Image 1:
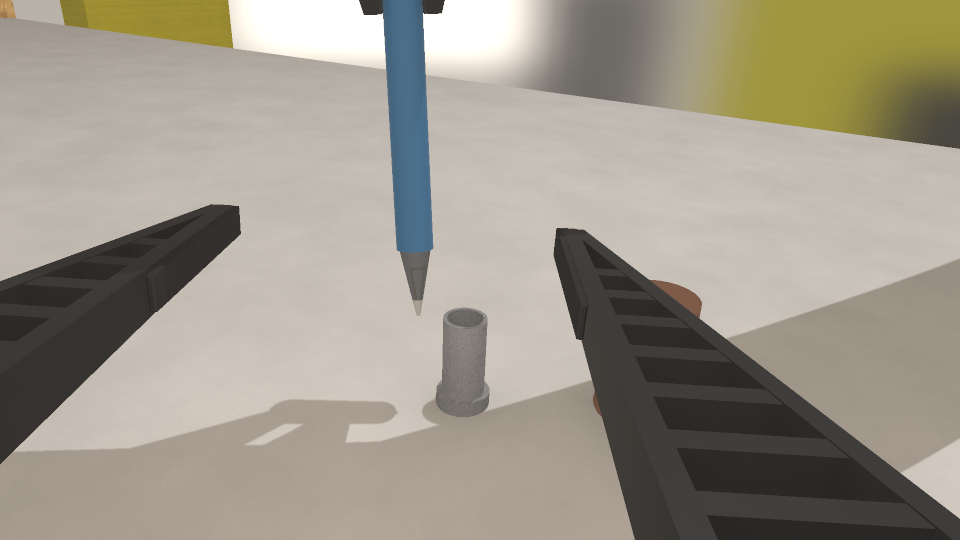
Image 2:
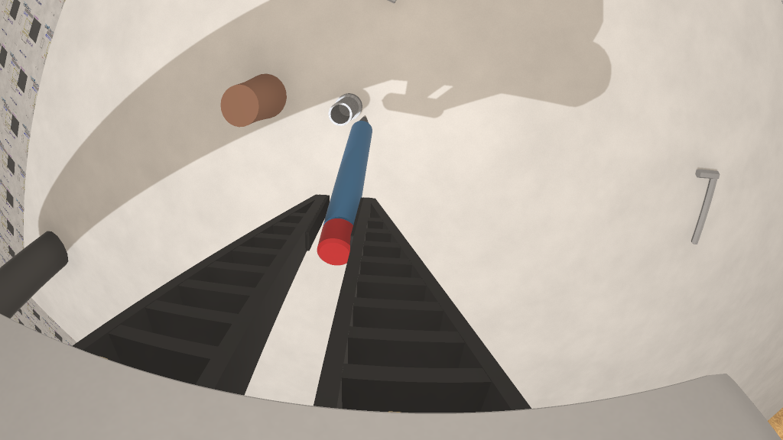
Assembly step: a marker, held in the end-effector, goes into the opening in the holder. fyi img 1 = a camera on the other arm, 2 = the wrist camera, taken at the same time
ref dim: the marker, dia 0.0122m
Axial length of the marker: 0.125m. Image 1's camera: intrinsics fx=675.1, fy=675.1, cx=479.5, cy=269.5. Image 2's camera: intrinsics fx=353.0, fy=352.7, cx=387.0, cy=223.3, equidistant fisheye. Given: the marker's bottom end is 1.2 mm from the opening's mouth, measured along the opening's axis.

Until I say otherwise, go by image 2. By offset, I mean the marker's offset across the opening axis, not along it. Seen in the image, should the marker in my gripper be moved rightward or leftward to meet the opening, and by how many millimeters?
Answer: Leftward, 16.1 mm

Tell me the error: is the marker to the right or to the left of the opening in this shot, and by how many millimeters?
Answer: To the right, 16.1 millimeters

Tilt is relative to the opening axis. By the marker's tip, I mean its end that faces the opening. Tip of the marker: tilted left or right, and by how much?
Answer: Left by 2.0°

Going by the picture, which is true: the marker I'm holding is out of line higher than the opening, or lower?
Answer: lower

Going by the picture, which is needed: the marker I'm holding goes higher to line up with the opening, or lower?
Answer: higher

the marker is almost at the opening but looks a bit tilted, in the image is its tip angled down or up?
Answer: its tip is angled up.

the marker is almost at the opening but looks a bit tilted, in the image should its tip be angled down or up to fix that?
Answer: its tip should be angled down.

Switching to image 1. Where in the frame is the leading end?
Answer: (418, 315)

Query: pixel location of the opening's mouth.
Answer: (465, 317)

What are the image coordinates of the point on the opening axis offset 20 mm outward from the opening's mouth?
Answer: (467, 264)

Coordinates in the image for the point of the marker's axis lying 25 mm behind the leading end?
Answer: (414, 243)

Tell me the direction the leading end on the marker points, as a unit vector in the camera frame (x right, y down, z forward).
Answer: [0.03, 0.97, 0.25]

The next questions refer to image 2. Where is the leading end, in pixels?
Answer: (365, 116)

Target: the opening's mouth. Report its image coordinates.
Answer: (340, 114)

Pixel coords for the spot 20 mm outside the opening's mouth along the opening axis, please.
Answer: (333, 120)

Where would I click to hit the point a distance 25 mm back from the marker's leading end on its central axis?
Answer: (361, 131)

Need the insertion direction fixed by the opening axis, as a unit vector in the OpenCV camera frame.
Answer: [0.06, -0.46, 0.88]

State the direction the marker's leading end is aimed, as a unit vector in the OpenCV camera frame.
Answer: [0.03, -0.62, 0.79]

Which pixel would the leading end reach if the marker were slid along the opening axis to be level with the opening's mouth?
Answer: (365, 115)

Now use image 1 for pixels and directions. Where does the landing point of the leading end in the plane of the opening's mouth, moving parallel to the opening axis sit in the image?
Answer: (418, 318)
